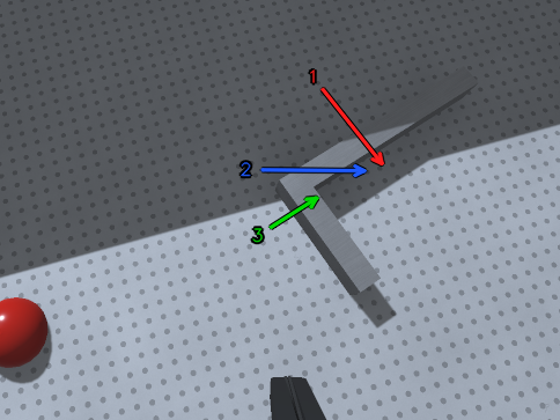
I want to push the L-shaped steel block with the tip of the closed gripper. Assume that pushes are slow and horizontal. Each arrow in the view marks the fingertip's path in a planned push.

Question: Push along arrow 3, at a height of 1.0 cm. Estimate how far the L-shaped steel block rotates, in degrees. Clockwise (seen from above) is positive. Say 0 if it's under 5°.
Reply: 0
